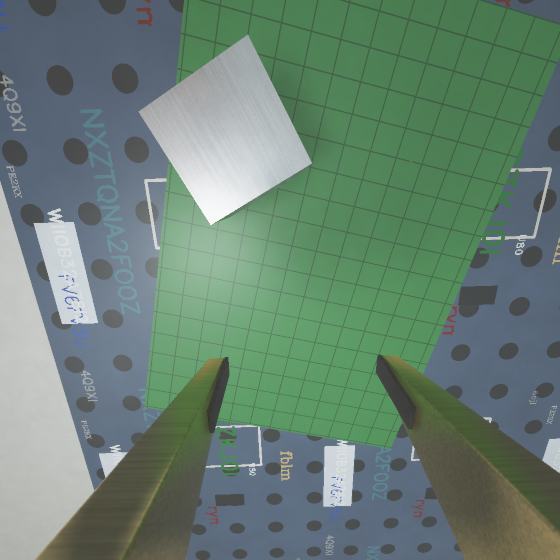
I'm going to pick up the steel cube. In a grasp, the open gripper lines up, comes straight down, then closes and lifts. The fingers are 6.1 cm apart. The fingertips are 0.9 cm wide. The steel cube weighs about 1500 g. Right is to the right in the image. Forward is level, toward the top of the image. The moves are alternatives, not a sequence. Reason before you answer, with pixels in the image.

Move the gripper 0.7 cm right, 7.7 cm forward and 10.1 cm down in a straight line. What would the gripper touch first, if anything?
Path of the gripper's tip: [302, 364] to [301, 181]
Height above the table: 9.8 cm to -0.3 cm
After 8.2 cm, a finger hits the steel cube at [225, 215].
Answer: The steel cube

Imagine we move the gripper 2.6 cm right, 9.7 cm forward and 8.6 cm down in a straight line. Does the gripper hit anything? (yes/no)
Path of the gripper's tip: [302, 364] to [335, 145]
Height above the table: 9.8 cm to 1.2 cm
After 8.2 cm, a finger hits the steel cube at [251, 199].
Answer: yes

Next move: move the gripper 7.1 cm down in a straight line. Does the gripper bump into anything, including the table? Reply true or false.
Path of the gripper's tip: [302, 364] to [293, 302]
Height above the table: 9.8 cm to 2.7 cm
Nothing is in the way.
Answer: false
